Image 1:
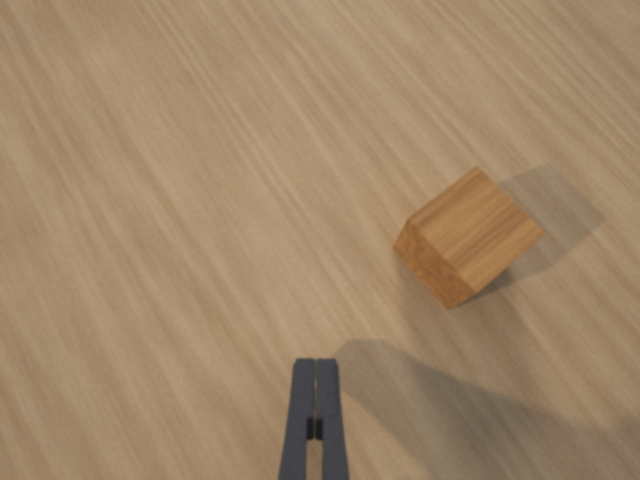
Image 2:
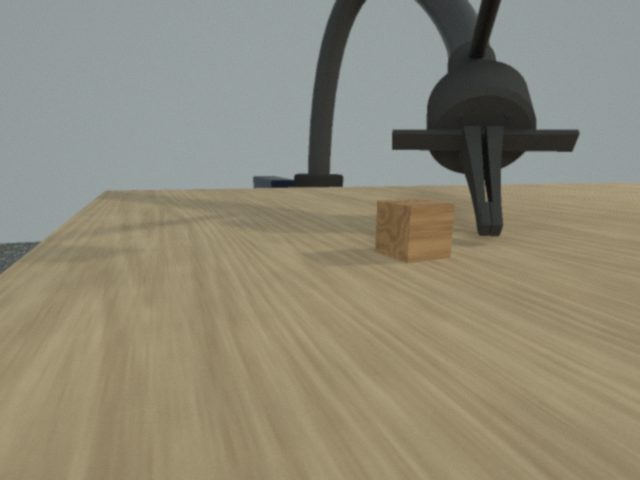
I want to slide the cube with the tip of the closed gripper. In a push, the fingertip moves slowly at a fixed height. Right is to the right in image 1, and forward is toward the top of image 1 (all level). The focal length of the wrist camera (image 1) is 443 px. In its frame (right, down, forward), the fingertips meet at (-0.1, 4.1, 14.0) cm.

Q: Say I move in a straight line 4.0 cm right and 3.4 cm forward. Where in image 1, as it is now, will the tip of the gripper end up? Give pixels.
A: (432, 265)

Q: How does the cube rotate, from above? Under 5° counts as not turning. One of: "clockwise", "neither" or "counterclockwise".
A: neither

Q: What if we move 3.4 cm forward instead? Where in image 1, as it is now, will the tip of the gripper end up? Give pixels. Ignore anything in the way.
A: (316, 264)

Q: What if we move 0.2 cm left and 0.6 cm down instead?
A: (310, 370)

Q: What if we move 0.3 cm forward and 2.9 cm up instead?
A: (315, 350)
